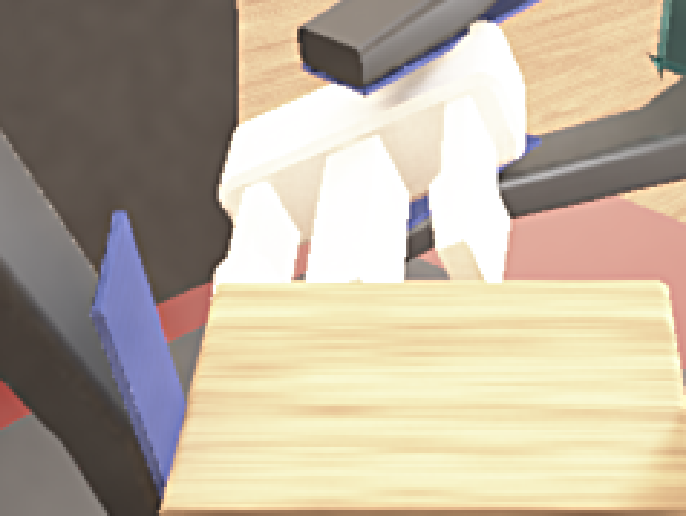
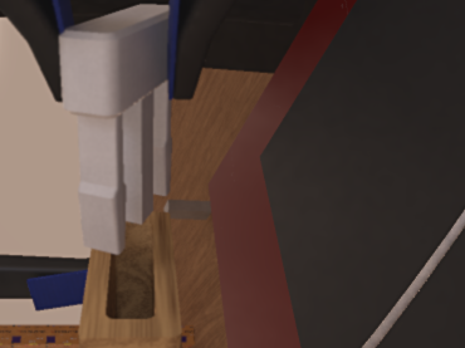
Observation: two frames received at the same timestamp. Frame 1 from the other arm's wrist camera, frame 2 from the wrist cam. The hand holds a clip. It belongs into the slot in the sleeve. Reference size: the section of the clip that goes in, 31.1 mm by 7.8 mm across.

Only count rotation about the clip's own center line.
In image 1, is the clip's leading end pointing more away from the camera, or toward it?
Toward
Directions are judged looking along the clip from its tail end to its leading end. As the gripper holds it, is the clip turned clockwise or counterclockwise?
Clockwise
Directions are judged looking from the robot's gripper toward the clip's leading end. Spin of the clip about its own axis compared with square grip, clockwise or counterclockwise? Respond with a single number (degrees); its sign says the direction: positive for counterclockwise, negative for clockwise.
-23.2
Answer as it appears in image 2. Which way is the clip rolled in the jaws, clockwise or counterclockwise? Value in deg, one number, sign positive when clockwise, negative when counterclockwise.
23.2
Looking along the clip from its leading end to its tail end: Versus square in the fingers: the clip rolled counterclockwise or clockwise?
Counterclockwise
